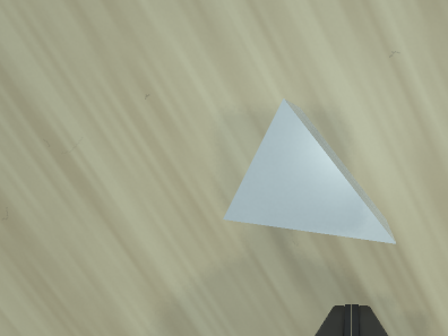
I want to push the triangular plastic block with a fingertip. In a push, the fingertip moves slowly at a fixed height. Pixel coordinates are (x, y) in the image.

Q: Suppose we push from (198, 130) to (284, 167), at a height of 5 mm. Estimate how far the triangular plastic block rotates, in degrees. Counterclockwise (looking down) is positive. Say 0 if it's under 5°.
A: 0
